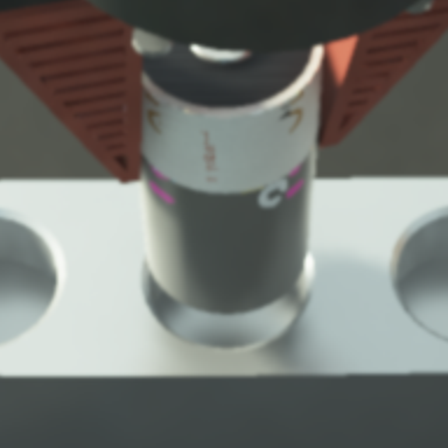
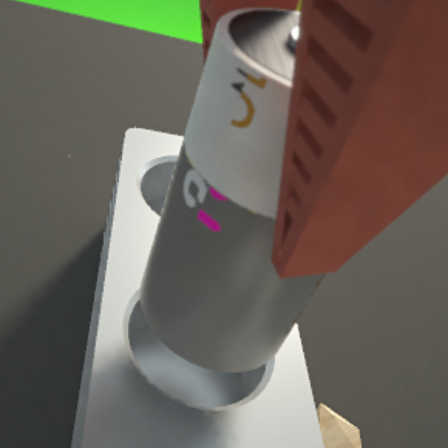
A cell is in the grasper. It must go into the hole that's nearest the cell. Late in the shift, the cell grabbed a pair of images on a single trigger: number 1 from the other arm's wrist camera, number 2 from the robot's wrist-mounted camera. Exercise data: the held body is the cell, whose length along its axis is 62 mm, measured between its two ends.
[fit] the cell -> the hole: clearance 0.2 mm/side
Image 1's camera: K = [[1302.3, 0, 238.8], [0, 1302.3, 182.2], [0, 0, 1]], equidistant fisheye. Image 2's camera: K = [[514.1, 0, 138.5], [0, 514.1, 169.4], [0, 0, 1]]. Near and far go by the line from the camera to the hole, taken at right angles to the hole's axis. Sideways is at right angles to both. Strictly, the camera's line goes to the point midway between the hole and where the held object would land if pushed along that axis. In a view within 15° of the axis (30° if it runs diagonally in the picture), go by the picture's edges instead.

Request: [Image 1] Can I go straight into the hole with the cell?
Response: Yes. It's lined up and straight, so guide it straight in.
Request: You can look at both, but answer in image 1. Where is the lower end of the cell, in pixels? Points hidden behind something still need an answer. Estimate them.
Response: (227, 246)
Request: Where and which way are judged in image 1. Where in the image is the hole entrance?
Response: (227, 275)
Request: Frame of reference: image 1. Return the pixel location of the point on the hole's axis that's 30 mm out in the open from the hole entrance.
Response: (227, 190)
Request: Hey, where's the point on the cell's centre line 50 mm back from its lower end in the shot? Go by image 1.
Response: (225, 83)
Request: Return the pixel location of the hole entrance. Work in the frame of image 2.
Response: (199, 333)
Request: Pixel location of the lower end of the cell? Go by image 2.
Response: (212, 304)
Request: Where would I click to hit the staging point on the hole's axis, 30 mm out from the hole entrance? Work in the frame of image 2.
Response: (238, 246)
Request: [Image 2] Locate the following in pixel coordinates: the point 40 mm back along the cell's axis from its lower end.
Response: (275, 161)
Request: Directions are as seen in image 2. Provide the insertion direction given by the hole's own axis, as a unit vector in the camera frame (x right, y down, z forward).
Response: [-0.19, 0.77, 0.61]
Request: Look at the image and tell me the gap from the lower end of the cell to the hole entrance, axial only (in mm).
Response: 11.3 mm
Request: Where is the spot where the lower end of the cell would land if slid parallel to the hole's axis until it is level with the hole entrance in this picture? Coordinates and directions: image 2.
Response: (199, 333)
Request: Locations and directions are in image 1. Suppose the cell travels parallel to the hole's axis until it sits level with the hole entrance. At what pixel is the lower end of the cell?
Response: (227, 276)
